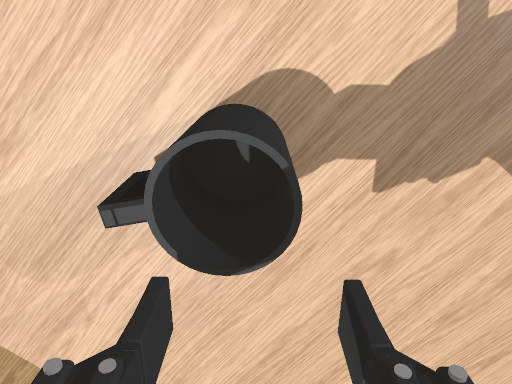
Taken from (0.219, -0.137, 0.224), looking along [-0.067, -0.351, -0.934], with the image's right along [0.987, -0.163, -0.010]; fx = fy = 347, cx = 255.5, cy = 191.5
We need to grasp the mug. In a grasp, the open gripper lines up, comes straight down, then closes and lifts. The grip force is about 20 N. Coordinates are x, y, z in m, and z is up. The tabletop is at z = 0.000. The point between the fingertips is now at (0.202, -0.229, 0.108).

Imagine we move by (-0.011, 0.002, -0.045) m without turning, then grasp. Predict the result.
It slips out as the fingers close.

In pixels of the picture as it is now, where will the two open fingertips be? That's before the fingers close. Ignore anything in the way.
(171, 248) and (301, 250)
